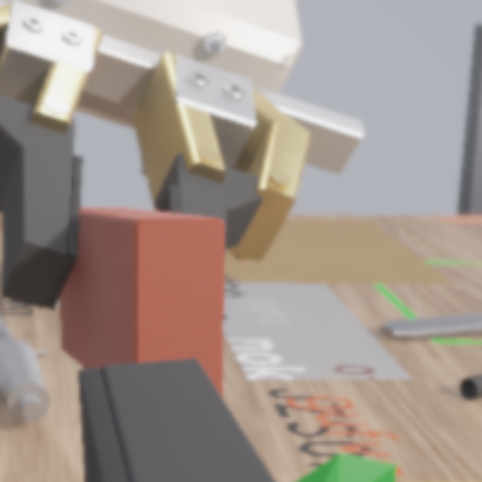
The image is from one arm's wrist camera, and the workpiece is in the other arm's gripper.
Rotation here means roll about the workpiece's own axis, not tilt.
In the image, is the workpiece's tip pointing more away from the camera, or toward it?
toward

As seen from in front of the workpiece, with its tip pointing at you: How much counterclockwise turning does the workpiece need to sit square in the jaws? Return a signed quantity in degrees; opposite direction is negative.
-17
